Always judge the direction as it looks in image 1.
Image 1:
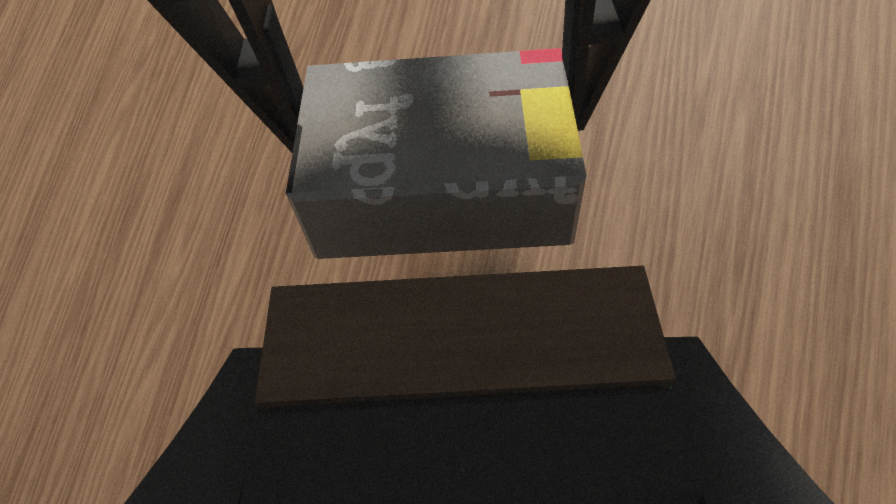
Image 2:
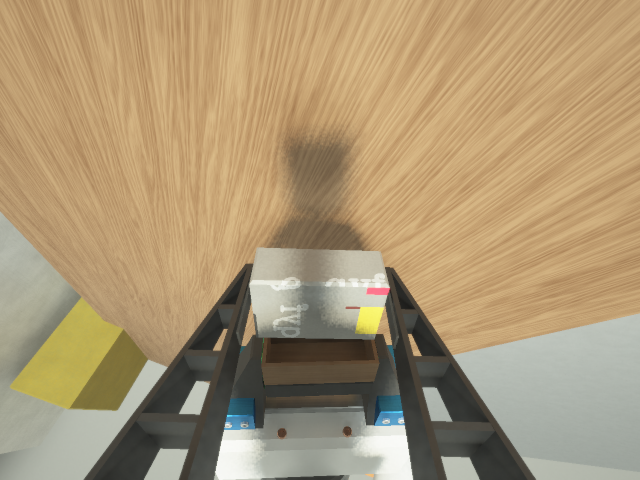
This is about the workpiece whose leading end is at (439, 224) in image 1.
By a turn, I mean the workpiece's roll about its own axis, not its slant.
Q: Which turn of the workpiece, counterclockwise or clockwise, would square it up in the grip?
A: counterclockwise
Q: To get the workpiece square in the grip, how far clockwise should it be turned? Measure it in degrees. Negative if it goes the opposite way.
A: -2
